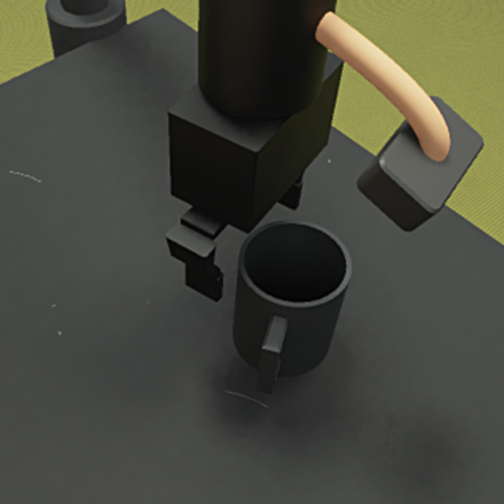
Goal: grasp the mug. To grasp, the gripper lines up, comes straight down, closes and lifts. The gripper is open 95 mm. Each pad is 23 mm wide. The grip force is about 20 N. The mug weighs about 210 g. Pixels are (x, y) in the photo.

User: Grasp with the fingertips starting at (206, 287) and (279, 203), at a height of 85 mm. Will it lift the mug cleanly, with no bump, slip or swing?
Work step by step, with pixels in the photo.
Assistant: Way in: clear.
The fingers overlap it by 6 mm from their tips.
They meet a corner or a slope.
That's too steep for friction to hold.
Answer: No.
